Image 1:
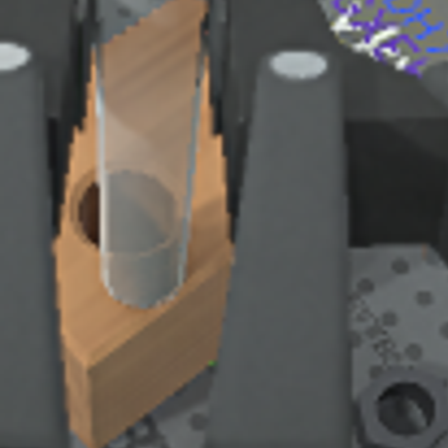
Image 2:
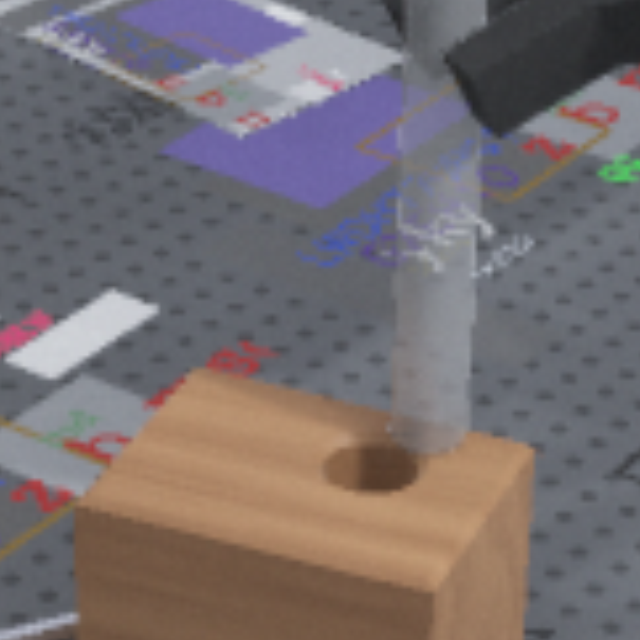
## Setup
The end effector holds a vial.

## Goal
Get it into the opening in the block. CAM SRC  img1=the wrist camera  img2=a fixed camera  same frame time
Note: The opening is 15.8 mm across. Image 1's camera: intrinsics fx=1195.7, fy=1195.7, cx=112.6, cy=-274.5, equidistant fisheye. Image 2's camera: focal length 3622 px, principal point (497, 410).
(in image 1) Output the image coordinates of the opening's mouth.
(127, 207)
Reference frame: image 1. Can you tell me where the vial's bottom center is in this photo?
(143, 274)
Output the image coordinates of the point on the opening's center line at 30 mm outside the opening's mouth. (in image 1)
(128, 104)
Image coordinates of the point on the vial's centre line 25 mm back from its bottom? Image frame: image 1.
(145, 196)
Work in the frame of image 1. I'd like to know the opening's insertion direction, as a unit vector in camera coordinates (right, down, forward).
[0.01, 0.79, 0.62]
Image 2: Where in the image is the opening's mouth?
(370, 462)
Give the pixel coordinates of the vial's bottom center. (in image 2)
(428, 437)
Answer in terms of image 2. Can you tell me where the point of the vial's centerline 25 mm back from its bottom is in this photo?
(433, 303)
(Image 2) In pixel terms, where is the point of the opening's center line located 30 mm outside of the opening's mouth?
(375, 299)
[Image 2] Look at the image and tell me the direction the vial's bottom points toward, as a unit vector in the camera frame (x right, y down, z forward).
[-0.05, 0.85, 0.52]
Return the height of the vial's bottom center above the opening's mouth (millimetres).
0.1
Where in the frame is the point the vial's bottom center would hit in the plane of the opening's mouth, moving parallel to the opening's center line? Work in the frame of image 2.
(428, 438)
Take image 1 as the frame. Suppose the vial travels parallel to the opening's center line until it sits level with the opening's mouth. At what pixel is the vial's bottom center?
(143, 274)
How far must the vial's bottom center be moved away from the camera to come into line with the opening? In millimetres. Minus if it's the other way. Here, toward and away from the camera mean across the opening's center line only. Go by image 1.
11.9
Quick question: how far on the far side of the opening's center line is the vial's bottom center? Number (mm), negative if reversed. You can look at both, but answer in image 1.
-11.9
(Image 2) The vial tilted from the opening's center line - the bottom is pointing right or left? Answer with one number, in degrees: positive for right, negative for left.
0
